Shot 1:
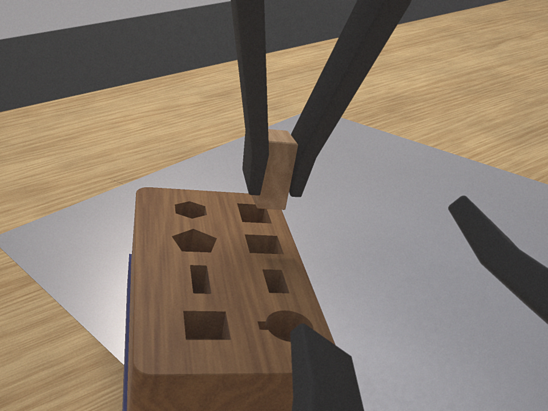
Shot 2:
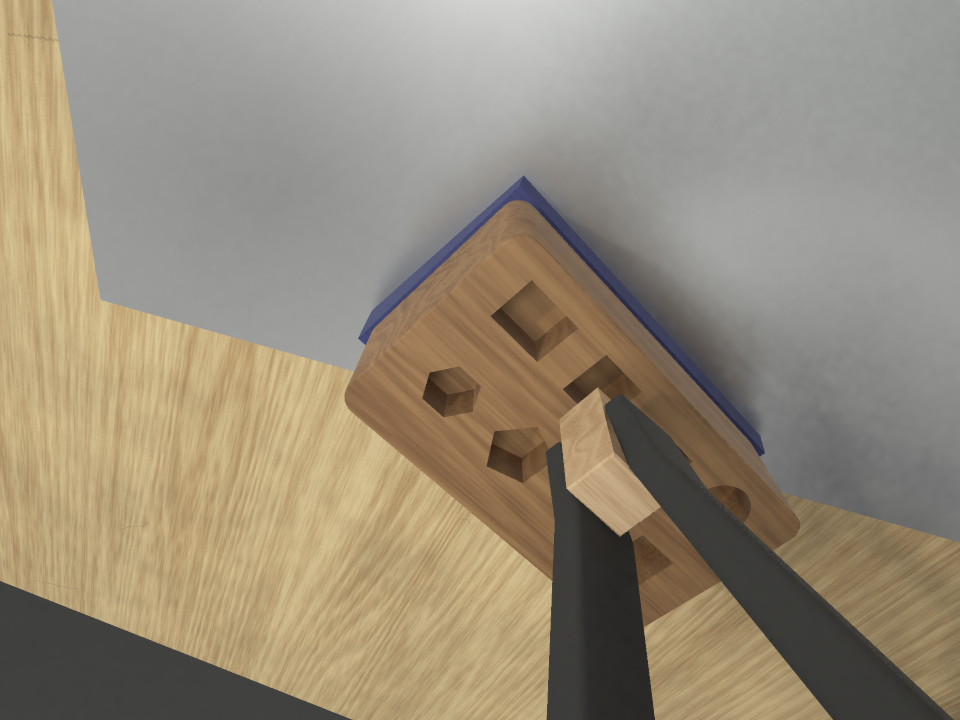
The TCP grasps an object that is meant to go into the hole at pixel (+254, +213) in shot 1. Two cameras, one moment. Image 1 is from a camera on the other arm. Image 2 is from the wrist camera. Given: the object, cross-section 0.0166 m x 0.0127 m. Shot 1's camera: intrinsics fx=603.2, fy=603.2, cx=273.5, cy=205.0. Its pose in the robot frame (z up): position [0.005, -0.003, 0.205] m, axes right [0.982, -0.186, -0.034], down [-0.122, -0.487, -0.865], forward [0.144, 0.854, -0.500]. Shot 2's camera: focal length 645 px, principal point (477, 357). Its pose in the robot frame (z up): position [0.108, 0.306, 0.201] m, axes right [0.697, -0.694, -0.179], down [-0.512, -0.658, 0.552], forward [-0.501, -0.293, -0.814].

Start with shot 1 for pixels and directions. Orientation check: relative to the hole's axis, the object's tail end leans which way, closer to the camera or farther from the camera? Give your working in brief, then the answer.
If it were straight, the object would be seen about 63° from end-on
It's seen about 66° from end-on
Its tail end leans 66 - 63 = 3° farther from the camera, so its tip points closer to the camera
So: Farther
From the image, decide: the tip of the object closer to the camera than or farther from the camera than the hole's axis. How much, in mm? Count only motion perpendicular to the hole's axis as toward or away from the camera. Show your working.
Shot 1: tip at (267, 201), hole at (254, 213)
Shot 2: tip at (600, 424), hole at (534, 322)
Let g be the gap along the axis, d the offset away from shot 1's camera, and s the offset to the right in shot 1
s ≈ 4.9 mm
In shot 1 it looks 6.1 mm out along the axis: 0.88 g + 0.48 d = 6.1
In shot 2 it looks 27.1 mm out along the axis: 0.39 g - 0.86 d - 0.33 s = 27.1
Solving: g = 20.2 mm, d = -24.2 mm
So: Closer, 24.2 mm
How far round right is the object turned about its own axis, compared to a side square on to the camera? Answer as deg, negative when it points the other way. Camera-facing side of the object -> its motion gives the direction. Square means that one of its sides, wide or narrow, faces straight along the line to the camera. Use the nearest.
17
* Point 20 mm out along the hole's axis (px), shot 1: (260, 176)
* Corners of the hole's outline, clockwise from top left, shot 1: (237, 203), (265, 204), (271, 223), (242, 222)
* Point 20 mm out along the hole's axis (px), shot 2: (538, 354)
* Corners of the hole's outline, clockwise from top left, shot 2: (490, 316), (531, 280), (578, 328), (537, 362)
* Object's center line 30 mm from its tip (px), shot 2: (616, 494)
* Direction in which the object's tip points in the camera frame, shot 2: [0.07, -0.39, 0.92]
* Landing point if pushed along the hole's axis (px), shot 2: (590, 385)
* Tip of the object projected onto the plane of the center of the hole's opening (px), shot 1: (259, 240)
